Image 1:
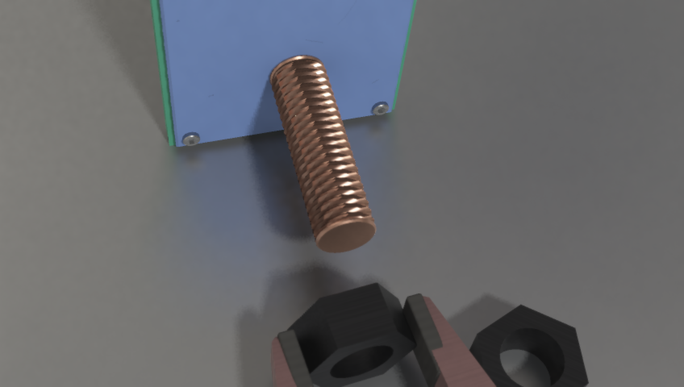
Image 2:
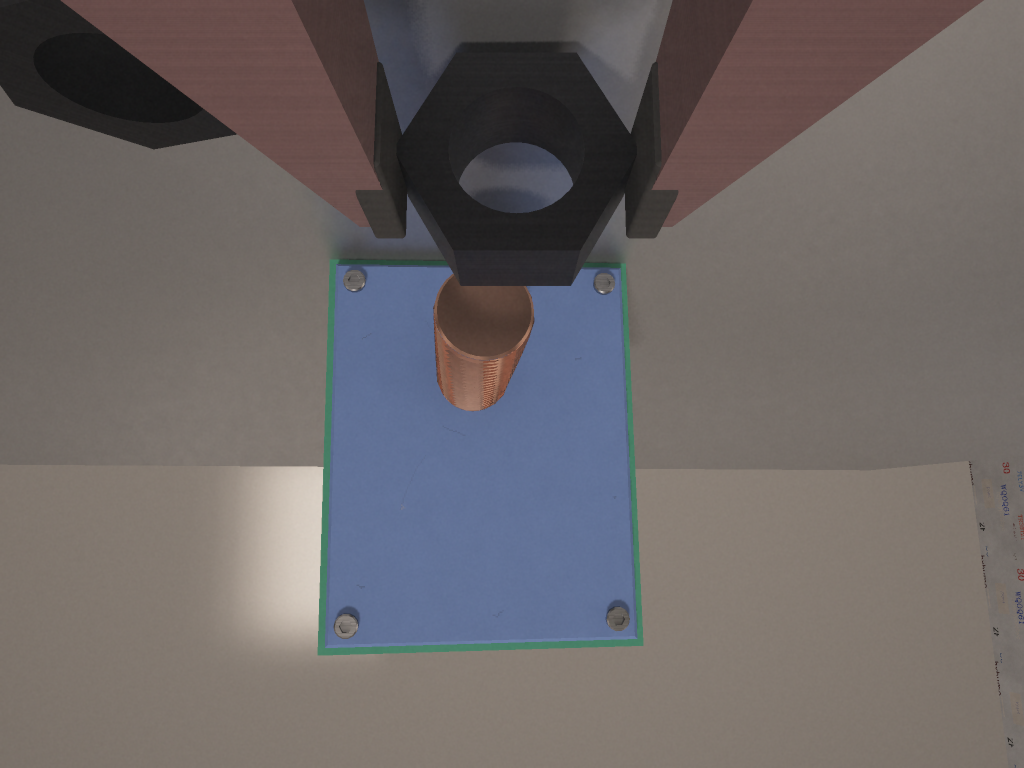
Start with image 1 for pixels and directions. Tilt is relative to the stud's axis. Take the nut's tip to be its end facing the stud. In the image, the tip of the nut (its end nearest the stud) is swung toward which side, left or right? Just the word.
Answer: left
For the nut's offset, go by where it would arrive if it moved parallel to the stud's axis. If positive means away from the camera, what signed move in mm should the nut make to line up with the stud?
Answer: -14 mm
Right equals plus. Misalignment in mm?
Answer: -8 mm
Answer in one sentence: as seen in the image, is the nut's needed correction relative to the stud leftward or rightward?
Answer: Its needed correction is rightward.
